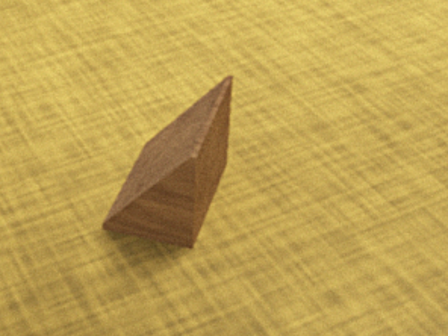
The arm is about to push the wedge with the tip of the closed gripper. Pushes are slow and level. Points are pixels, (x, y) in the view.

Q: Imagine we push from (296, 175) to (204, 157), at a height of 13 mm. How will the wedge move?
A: It slides, and turns counterclockwise by about 25° (seen from above).
